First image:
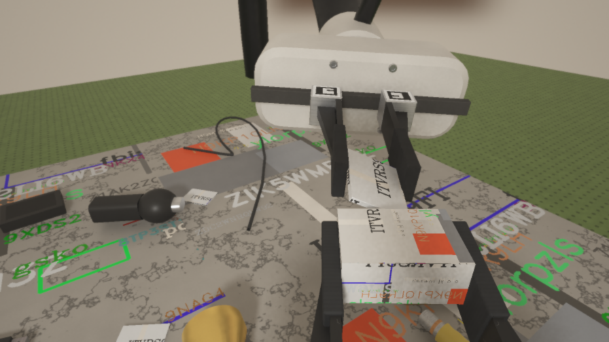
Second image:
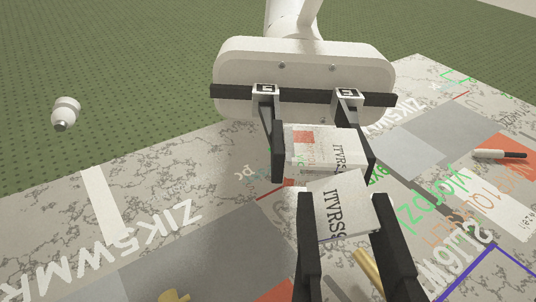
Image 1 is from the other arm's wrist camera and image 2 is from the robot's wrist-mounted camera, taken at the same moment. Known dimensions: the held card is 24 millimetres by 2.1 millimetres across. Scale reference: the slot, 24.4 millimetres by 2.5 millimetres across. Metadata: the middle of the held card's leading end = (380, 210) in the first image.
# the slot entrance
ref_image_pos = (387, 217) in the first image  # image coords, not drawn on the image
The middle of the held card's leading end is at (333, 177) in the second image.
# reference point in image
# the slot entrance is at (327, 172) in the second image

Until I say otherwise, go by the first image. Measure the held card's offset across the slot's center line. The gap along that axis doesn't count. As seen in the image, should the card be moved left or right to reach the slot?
Right
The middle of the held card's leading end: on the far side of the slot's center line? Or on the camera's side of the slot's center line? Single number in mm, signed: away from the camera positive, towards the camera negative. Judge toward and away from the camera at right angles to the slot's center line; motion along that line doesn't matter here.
-1
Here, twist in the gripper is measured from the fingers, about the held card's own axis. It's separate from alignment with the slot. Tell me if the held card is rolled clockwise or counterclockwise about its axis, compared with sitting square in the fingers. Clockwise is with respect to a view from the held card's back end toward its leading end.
Counterclockwise
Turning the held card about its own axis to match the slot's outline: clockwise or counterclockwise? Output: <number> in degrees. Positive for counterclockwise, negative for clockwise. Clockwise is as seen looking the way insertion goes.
-25.6
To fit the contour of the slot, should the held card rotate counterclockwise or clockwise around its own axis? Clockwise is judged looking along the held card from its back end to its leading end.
Clockwise
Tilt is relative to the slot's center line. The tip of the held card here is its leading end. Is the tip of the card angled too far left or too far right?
Too far left
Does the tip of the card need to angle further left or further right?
Further right
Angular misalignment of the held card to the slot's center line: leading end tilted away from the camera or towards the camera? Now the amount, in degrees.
Away, 5.6 degrees
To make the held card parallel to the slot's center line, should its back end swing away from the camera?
Yes
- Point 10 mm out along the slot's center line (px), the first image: (382, 201)
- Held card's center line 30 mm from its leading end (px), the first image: (371, 162)
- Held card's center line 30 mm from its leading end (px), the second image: (345, 232)
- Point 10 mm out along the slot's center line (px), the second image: (330, 190)
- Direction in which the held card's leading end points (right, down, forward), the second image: [0.02, -0.59, 0.81]
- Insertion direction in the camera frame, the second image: [0.00, -0.67, 0.74]
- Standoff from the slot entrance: 3 mm
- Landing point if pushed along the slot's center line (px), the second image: (331, 171)
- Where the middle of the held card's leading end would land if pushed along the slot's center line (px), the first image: (381, 216)
